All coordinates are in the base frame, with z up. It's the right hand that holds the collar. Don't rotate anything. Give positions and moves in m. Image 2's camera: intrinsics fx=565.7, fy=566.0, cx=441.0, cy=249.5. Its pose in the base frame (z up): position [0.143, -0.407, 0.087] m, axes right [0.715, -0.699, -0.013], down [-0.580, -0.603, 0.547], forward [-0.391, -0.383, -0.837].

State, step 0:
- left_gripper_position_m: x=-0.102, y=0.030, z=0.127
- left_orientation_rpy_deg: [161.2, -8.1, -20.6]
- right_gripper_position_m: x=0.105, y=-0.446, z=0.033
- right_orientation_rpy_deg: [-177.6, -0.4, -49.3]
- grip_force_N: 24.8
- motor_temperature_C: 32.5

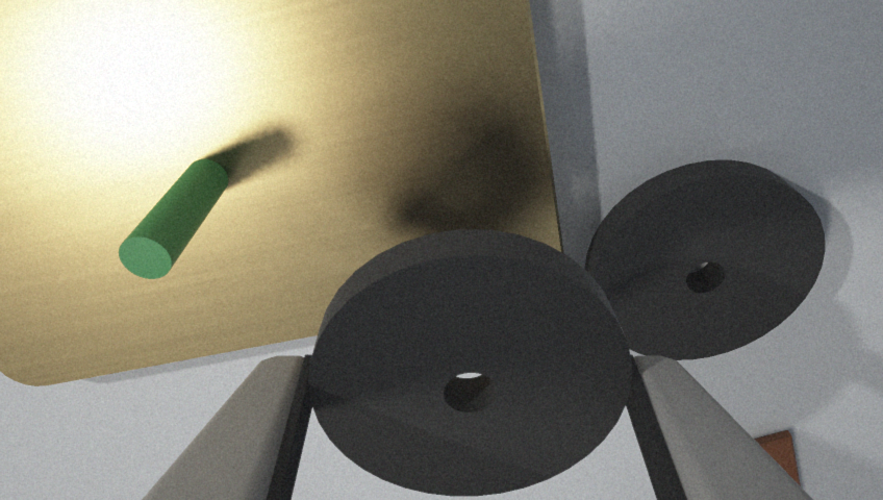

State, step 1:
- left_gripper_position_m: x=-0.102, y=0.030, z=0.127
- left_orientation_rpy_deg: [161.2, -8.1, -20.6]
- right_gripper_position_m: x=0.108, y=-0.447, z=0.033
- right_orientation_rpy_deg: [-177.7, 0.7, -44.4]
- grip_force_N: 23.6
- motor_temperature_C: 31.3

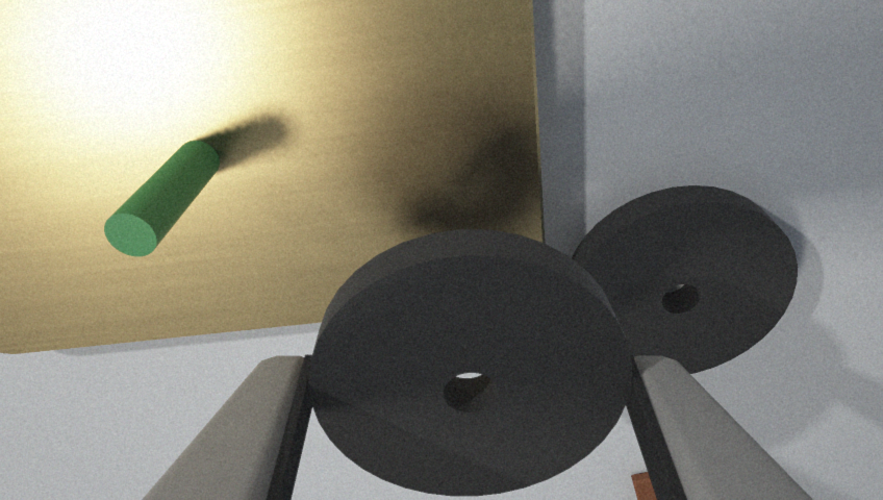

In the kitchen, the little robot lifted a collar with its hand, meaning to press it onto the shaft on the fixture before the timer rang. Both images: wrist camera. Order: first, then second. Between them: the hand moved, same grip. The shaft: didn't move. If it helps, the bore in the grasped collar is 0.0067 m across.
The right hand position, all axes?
x=0.108, y=-0.447, z=0.033
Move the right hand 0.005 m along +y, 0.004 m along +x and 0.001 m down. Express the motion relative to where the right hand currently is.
x=0.004, y=0.005, z=-0.001
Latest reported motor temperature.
31.3 C
